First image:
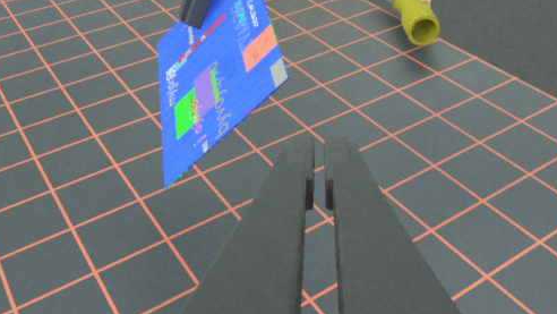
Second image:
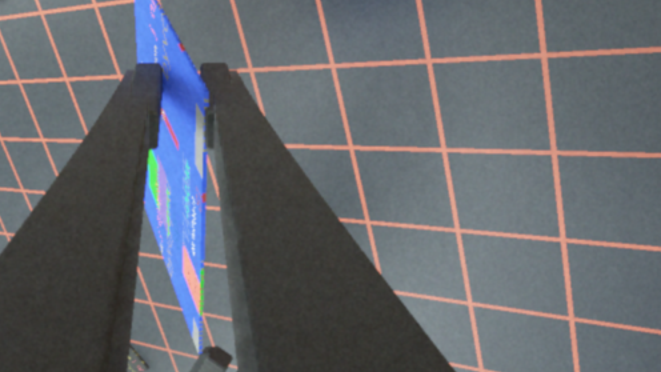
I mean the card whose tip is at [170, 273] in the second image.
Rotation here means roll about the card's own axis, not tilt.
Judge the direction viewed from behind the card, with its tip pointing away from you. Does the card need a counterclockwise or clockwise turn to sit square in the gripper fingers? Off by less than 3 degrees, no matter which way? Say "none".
clockwise
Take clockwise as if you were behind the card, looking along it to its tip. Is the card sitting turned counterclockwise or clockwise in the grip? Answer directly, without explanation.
counterclockwise
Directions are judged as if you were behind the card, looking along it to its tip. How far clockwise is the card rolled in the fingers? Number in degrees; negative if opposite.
-17
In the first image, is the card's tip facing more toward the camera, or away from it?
toward
